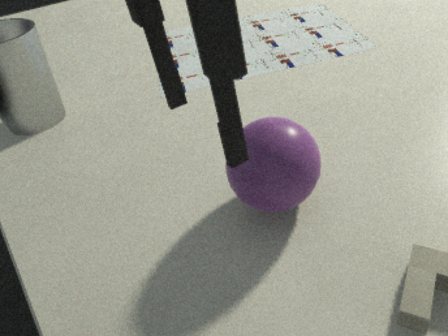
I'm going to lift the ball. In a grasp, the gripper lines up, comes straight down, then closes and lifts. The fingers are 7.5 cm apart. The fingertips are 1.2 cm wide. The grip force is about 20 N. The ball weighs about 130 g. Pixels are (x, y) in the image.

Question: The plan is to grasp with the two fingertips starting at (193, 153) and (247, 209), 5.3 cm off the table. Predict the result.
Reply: The fingers miss it, and close on air.
